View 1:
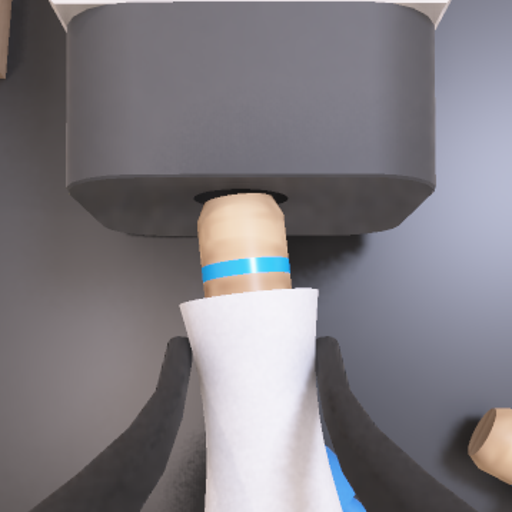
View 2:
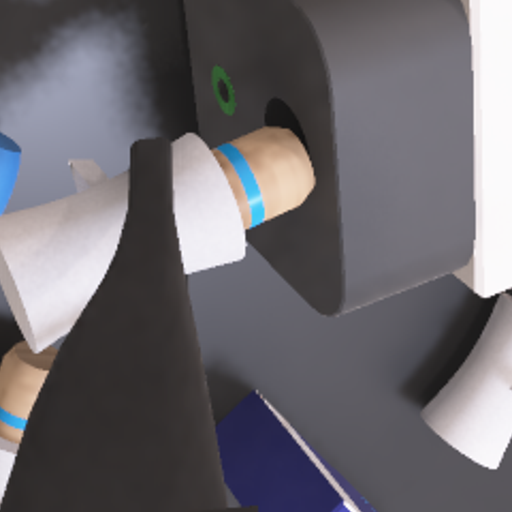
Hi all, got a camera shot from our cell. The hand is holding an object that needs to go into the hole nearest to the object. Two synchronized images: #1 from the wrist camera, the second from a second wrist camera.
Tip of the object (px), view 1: x=238, y=201
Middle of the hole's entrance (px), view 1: x=240, y=199
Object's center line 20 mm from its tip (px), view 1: x=253, y=342
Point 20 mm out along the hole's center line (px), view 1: x=241, y=334
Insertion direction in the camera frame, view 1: [0.00, -1.00, 0.03]
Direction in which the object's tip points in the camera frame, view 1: [-0.11, -0.99, 0.03]
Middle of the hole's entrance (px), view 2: x=287, y=142
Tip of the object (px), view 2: x=296, y=159
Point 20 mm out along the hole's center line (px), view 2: x=165, y=182
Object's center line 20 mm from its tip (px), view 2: x=174, y=213
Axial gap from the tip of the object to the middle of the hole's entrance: 0.1 cm
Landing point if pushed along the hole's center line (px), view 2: x=305, y=156
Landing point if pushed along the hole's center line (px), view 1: x=238, y=190

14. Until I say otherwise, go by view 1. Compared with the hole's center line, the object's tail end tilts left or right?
Right

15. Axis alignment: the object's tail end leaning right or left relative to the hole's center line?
Right

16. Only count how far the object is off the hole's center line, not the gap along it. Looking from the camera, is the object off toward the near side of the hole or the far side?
Near side

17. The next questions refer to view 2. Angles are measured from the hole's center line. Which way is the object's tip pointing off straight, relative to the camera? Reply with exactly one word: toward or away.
toward

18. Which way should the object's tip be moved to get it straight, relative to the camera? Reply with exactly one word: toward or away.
away
